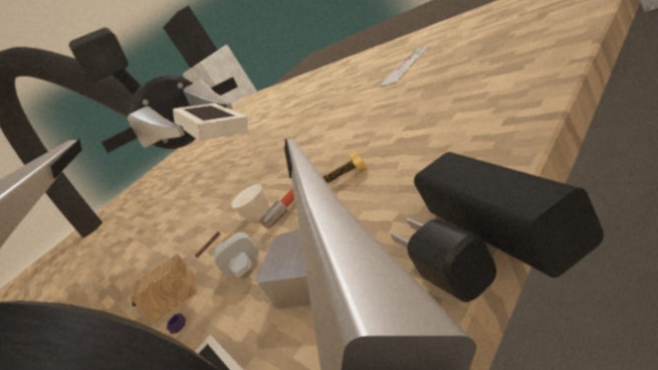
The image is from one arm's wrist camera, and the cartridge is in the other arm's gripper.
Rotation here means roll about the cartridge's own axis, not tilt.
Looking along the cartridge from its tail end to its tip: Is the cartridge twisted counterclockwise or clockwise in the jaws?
counterclockwise

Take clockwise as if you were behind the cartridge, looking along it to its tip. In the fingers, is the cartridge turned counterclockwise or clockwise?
counterclockwise

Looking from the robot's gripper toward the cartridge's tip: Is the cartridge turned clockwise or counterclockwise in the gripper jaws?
counterclockwise

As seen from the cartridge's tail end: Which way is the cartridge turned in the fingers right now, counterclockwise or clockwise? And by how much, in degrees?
counterclockwise, 19°

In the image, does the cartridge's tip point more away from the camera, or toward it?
toward
